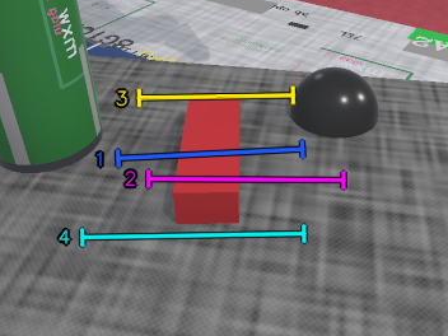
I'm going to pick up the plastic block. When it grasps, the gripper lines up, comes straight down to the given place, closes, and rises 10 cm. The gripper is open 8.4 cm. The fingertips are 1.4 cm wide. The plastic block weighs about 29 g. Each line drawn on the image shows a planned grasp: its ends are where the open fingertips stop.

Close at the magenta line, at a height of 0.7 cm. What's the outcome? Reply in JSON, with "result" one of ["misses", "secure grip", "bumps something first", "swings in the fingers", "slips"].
{"result": "secure grip"}
